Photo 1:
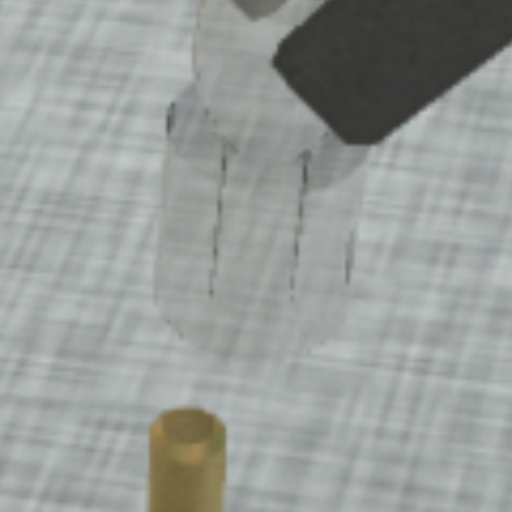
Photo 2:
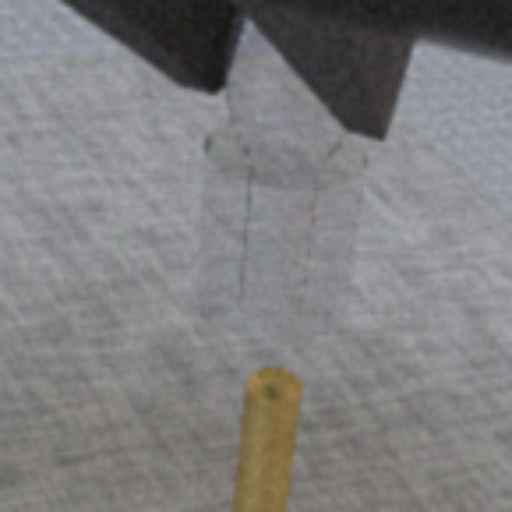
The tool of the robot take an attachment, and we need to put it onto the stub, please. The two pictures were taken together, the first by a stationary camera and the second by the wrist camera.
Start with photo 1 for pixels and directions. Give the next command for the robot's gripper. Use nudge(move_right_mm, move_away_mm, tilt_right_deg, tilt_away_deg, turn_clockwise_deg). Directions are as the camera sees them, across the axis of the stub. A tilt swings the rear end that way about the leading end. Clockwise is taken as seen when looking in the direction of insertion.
nudge(-5.2, -3.0, -3, -2, 0)
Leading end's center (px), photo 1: (251, 295)
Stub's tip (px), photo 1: (188, 425)
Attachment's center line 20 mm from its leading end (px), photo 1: (269, 124)
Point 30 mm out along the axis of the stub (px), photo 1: (196, 182)
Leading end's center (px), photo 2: (270, 301)
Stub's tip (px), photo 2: (275, 376)
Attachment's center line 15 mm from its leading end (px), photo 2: (282, 187)
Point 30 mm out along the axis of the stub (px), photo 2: (303, 155)
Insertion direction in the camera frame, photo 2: [-0.13, 0.80, 0.58]
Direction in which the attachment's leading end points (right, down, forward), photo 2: [-0.11, 0.77, 0.62]
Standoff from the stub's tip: 14 mm
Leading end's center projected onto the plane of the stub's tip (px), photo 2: (259, 400)
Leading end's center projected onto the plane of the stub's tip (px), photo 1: (246, 404)

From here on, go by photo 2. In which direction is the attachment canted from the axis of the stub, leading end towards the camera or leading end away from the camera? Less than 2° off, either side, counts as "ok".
Away

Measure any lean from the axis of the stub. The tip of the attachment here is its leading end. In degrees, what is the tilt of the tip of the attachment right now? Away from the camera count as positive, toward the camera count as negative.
+3°
